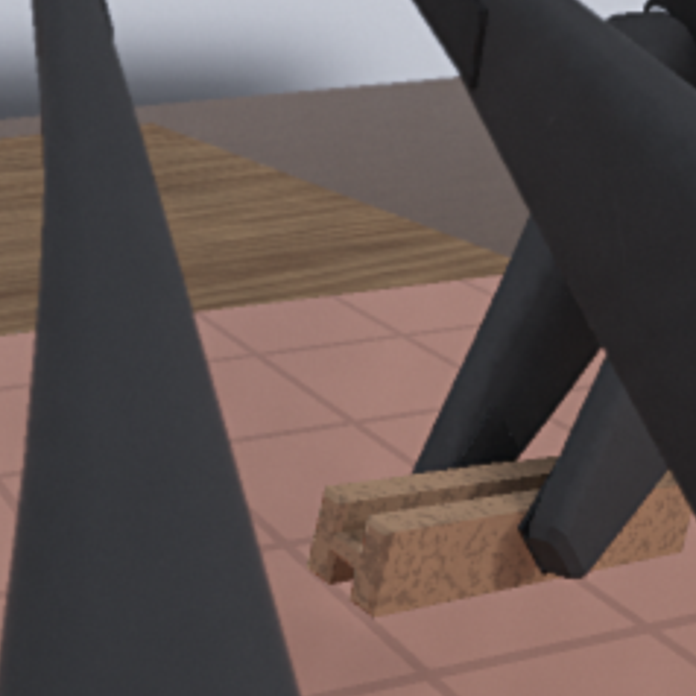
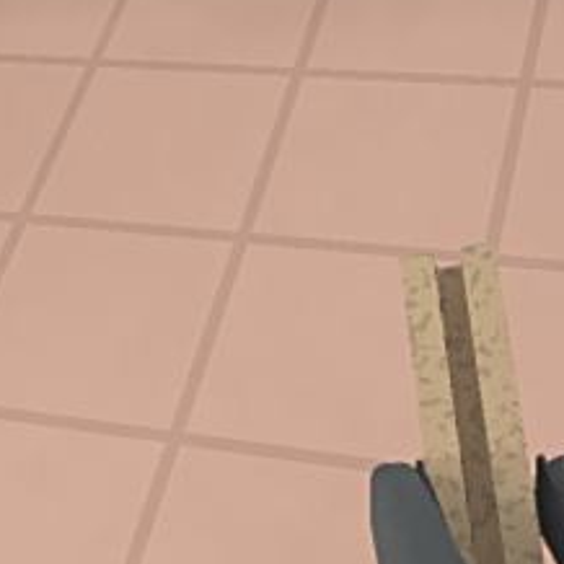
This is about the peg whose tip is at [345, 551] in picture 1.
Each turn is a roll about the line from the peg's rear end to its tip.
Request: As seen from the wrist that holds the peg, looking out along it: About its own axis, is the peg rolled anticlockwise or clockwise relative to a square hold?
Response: anticlockwise

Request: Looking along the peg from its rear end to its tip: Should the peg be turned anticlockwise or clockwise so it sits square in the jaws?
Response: clockwise

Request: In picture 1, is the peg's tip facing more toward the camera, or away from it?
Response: toward

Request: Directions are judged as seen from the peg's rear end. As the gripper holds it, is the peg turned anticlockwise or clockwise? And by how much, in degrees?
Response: 15 deg anticlockwise
